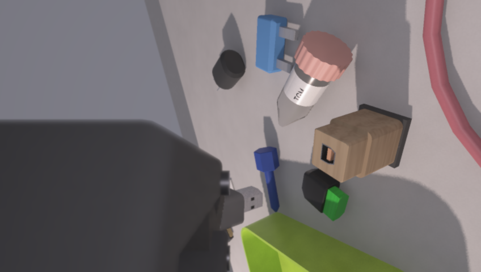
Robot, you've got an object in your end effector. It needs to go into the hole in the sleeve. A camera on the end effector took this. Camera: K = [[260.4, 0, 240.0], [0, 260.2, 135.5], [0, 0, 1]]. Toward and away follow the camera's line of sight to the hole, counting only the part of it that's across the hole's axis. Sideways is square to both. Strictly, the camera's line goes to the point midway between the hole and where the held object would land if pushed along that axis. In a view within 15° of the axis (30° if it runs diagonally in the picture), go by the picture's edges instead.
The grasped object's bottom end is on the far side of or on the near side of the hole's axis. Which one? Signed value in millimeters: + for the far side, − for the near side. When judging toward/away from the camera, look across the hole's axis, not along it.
4.5

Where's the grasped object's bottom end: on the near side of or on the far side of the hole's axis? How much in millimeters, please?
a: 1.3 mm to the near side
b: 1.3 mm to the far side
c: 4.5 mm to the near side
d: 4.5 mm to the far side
d

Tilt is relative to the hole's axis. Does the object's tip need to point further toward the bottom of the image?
No

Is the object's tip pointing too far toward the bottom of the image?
Yes

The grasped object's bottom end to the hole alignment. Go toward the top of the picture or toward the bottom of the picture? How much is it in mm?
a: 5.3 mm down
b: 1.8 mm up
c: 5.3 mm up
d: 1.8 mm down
c

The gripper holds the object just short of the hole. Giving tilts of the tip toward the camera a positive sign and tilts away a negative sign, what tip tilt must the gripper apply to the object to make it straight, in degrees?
+14°

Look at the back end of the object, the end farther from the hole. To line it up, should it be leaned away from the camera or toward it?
Away

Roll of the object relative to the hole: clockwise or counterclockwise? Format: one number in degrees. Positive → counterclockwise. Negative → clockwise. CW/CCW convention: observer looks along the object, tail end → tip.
14

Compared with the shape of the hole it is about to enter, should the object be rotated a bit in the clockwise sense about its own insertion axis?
Yes
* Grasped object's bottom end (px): (257, 197)
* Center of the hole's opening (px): (327, 155)
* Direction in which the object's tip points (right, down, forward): [0.79, -0.09, 0.61]
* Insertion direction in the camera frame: [0.87, -0.26, 0.43]
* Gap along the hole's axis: 40.7 mm
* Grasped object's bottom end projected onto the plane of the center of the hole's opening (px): (326, 167)
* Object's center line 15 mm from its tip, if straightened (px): (225, 210)
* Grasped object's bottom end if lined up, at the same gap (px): (256, 183)
